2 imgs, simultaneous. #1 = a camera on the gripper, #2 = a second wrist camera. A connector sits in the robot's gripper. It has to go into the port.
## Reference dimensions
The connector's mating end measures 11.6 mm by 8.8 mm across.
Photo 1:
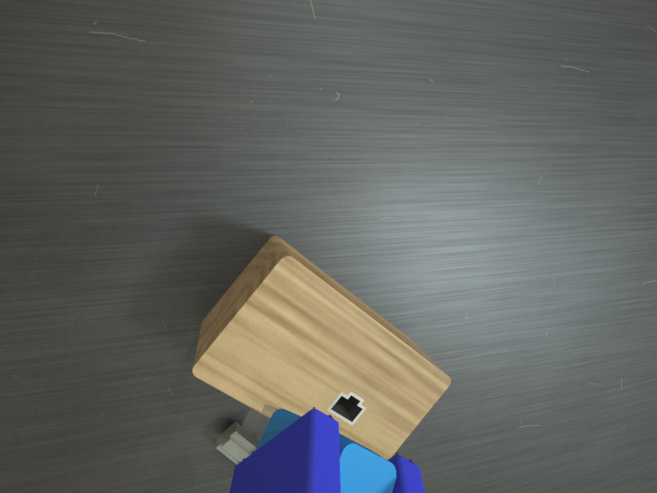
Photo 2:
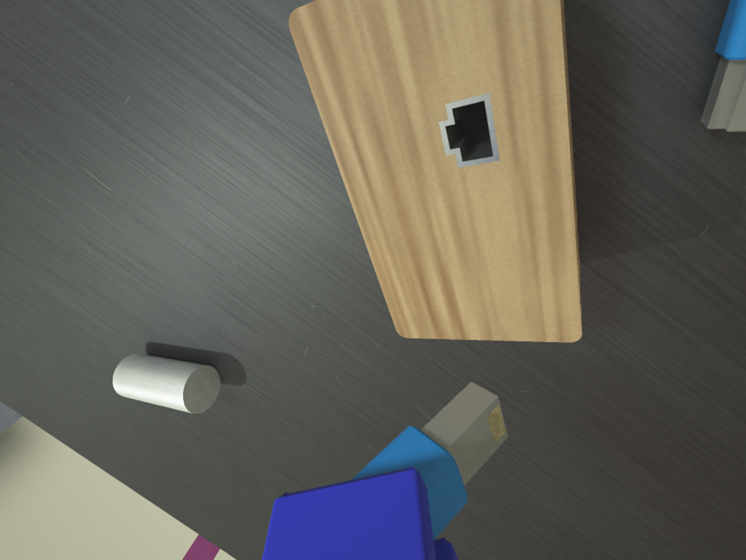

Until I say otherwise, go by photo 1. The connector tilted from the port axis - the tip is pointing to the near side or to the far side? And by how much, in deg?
far side, 17 degrees

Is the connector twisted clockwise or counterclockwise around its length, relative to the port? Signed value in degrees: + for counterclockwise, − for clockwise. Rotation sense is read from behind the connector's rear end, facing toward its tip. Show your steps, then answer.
Across its tip, its midline runs from (254, 445) to (270, 411)
Matched to the port, that would run from (253, 445) to (270, 411)
So it's rolled about 2° counterclockwise
Answer: 2

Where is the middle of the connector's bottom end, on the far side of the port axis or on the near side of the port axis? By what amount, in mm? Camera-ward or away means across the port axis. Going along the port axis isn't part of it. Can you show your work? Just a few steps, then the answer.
Photo 1: tip at (262, 428), port at (346, 409)
Photo 2: tip at (490, 408), port at (472, 132)
Let g be the gap along the axis, d the offset away from photo 1's camera, and s the offset to the right in photo 1
s ≈ -26.9 mm
In photo 1 it looks -5.8 mm out along the axis: 0.65 g + 0.75 d + 0.1 s = -5.8
In photo 2 it looks 42.7 mm out along the axis: 0.32 g - 0.94 d + 0.11 s = 42.7
Solving: g = 36.8 mm, d = -36.0 mm
Answer: near side, 36.0 mm
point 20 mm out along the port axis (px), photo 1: (364, 446)
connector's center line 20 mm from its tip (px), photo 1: (298, 450)
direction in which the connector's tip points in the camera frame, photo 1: [-0.54, 0.19, 0.82]
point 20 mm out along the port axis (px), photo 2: (453, 166)
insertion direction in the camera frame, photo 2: [0.36, -0.56, 0.74]
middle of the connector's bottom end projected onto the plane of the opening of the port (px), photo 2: (510, 298)
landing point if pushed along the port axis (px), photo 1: (254, 357)
